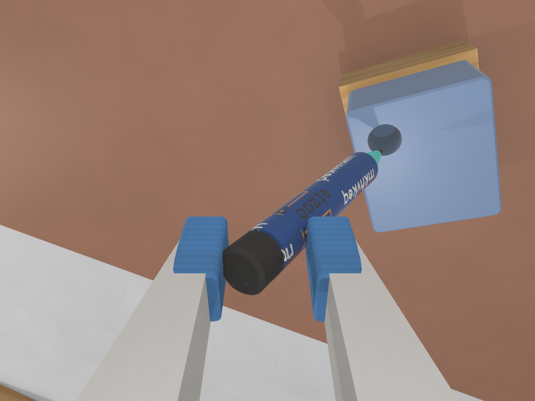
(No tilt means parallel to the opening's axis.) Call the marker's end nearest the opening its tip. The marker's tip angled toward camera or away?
away
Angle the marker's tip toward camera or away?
toward
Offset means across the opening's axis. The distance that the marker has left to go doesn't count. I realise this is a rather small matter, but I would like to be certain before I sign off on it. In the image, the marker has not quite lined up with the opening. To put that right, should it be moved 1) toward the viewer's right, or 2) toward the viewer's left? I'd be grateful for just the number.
1
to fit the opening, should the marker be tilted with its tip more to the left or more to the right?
left
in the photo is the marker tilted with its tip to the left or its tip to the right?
right
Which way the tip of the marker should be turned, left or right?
It should be turned to the left.
